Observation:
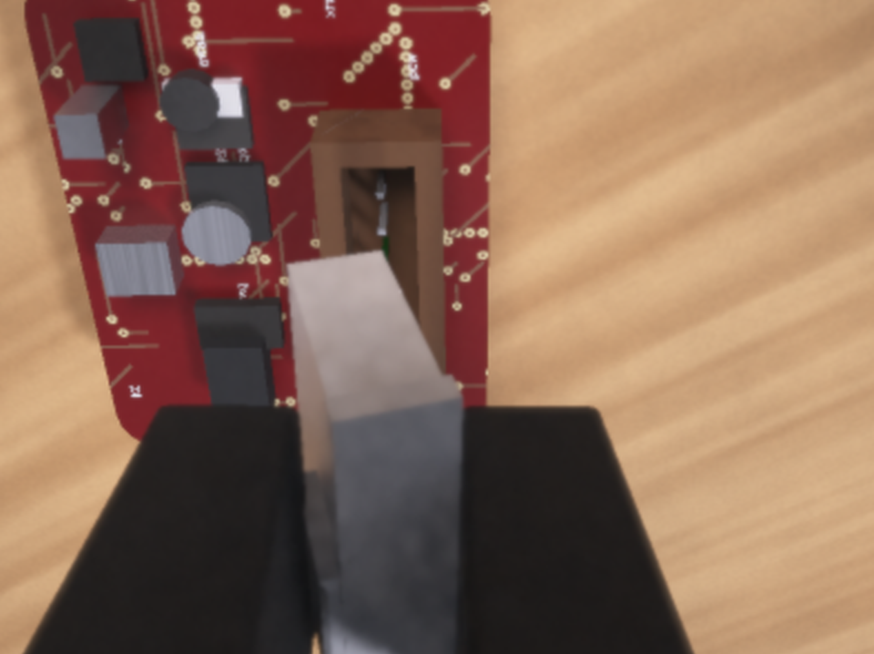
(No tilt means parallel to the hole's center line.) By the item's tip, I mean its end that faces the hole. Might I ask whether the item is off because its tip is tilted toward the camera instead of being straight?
No

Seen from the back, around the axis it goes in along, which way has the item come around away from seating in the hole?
Clockwise

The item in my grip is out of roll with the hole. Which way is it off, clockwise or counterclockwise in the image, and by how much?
Clockwise, by 2°.

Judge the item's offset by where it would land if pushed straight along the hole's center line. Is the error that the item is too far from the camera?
No

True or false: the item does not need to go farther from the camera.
False

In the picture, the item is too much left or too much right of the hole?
Too much left

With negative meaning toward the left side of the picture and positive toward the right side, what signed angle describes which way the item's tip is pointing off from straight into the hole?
-16°
